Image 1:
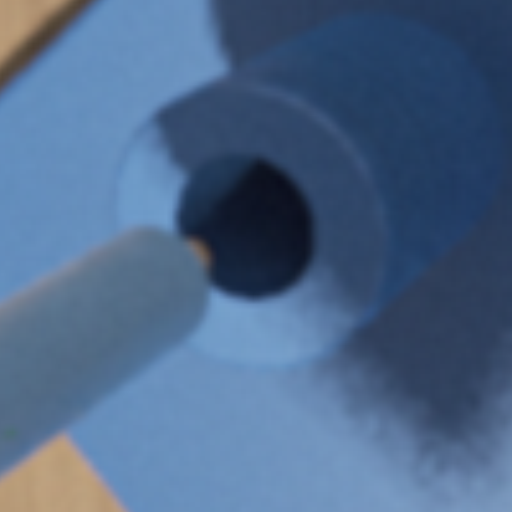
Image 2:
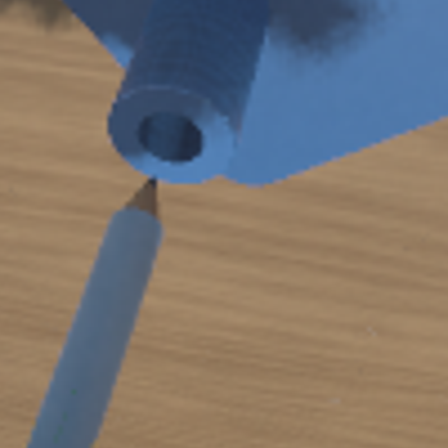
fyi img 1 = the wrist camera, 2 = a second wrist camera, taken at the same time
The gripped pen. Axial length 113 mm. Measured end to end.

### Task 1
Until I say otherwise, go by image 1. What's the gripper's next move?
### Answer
It's lined up and straight, so guide it straight in.
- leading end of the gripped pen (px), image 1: (205, 250)
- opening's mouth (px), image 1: (244, 227)
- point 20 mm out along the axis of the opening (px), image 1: (158, 285)
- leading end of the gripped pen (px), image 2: (153, 177)
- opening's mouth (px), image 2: (170, 138)
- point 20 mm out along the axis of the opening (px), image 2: (143, 219)
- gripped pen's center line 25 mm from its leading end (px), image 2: (115, 289)
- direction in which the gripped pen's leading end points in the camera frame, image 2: [0.30, -0.69, 0.65]
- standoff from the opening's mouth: 11 mm
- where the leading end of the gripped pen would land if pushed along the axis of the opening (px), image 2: (167, 135)
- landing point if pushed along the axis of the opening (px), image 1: (249, 220)
